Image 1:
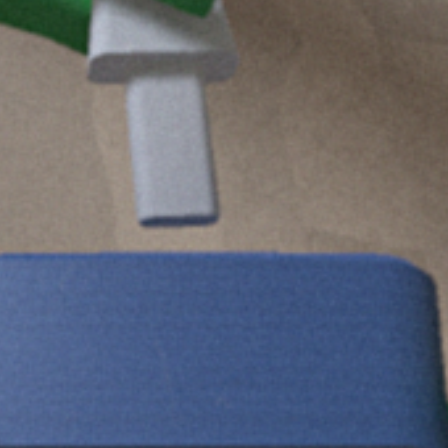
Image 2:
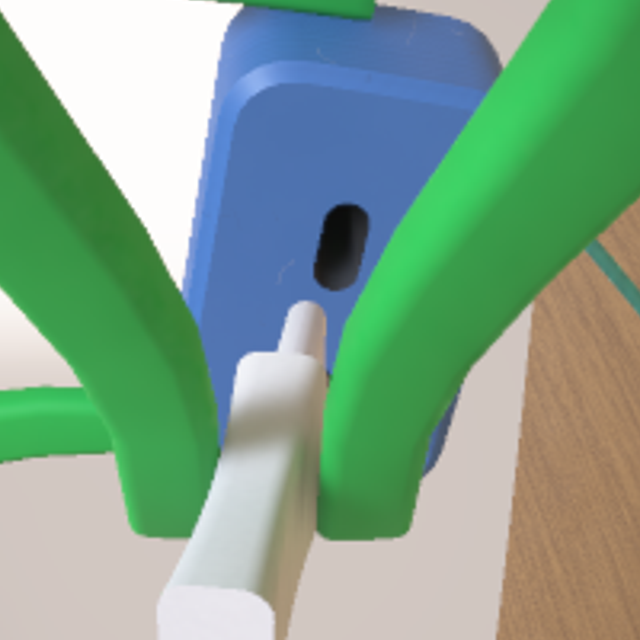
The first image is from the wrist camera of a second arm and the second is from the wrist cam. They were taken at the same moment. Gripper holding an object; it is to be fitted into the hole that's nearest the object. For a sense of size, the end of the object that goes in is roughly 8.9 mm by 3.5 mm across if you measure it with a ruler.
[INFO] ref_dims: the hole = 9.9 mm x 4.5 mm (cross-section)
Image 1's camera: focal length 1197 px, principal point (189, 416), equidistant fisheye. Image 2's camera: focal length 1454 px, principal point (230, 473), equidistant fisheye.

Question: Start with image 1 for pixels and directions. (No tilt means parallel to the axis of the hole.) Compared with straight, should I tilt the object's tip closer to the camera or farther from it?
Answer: Closer to the camera.
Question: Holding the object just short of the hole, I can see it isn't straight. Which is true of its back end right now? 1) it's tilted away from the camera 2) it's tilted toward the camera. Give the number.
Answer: 2
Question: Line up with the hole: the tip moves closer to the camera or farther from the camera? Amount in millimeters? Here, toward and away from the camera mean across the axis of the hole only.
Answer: Farther, 2.9 mm
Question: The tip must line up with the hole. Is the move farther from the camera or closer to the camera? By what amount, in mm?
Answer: Farther, 2.9 mm
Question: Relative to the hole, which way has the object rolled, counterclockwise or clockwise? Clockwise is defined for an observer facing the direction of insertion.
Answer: Counterclockwise
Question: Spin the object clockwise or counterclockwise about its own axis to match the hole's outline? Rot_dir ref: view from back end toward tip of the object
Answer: Clockwise
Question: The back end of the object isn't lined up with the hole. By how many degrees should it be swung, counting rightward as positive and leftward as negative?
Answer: +6°
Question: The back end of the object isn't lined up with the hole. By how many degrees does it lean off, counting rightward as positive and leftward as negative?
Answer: -6°
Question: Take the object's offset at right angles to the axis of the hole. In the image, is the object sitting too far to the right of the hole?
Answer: Yes
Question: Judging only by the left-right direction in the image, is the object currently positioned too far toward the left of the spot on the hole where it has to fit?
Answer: No
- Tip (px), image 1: (179, 221)
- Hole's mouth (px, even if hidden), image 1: (127, 310)
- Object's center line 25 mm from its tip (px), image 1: (158, 19)
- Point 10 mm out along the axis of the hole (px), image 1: (129, 227)
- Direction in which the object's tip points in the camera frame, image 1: [0.10, 0.97, -0.21]
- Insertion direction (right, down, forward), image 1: [0.00, 0.93, -0.37]
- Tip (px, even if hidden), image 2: (306, 342)
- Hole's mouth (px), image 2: (341, 247)
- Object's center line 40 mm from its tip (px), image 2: (240, 599)
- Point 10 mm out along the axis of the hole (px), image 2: (346, 303)
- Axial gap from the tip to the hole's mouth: 9.1 mm
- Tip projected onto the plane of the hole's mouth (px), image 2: (303, 290)
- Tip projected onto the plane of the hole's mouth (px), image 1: (179, 298)
